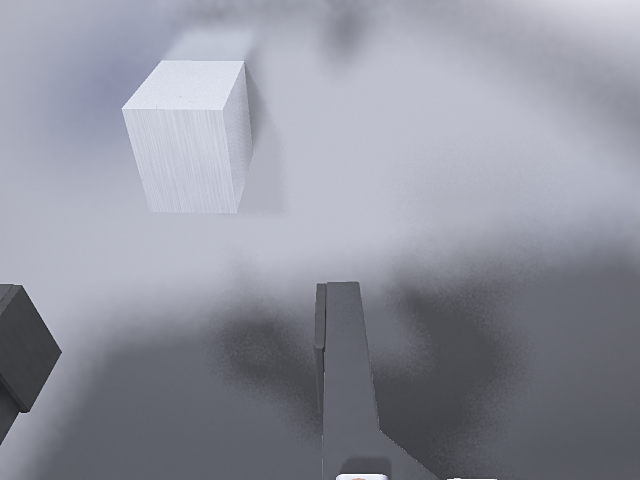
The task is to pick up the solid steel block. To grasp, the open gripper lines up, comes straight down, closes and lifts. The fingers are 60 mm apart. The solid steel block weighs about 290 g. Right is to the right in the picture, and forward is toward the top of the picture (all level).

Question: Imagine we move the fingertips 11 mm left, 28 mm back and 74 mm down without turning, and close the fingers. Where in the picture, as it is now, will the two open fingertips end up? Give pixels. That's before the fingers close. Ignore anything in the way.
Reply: (134, 218) and (293, 216)

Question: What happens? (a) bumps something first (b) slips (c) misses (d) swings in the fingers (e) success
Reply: c

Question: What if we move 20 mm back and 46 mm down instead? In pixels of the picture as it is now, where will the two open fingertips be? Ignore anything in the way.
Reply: (135, 253) and (323, 252)

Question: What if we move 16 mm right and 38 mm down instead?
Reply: (165, 217) and (381, 215)
